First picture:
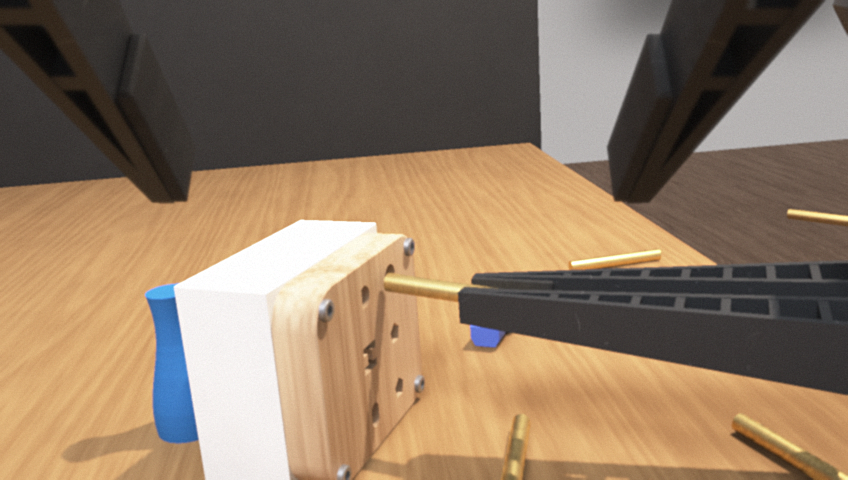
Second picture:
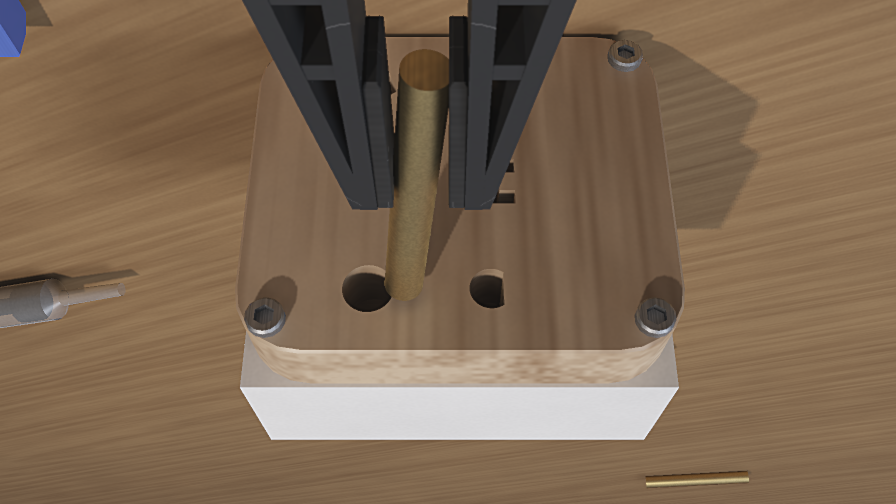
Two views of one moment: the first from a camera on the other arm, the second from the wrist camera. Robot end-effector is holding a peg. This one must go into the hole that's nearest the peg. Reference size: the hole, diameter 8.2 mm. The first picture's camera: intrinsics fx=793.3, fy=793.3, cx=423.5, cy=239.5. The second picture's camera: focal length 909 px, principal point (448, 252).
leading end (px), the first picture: (388, 282)
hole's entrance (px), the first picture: (390, 276)
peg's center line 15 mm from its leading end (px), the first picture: (430, 288)
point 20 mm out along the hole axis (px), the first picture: (447, 279)
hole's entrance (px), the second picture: (367, 288)
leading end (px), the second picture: (403, 283)
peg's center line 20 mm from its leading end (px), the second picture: (411, 215)
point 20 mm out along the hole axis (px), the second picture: (356, 226)
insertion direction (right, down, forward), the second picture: [0.00, 0.47, 0.88]
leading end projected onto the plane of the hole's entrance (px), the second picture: (404, 288)
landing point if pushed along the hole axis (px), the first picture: (383, 281)
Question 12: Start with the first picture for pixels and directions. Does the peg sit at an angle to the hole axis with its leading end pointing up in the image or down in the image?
up
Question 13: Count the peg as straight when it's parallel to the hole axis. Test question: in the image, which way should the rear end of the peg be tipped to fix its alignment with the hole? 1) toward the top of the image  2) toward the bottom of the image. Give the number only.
1
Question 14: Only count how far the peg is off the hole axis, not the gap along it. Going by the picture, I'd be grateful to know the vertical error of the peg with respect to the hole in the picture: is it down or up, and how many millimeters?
Down, 1.9 mm
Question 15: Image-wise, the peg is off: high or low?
Low
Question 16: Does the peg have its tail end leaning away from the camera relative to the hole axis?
no
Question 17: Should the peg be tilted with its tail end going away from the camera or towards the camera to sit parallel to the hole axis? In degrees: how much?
4.1° away
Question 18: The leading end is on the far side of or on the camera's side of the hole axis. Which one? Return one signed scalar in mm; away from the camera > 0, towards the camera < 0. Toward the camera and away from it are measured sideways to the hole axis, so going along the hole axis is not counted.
-5.4
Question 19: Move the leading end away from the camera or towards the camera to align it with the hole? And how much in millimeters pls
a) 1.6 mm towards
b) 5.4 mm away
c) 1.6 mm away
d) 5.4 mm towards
b
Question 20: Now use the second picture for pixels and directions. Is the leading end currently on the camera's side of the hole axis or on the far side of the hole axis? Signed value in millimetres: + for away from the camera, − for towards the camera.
-1.0
